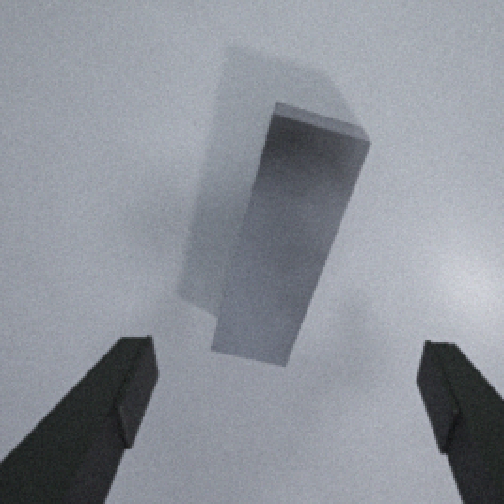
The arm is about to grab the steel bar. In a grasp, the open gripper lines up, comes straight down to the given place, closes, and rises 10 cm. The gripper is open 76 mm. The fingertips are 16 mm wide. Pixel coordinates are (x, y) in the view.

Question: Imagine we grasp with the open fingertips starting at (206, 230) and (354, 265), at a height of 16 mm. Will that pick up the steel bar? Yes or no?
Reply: Yes
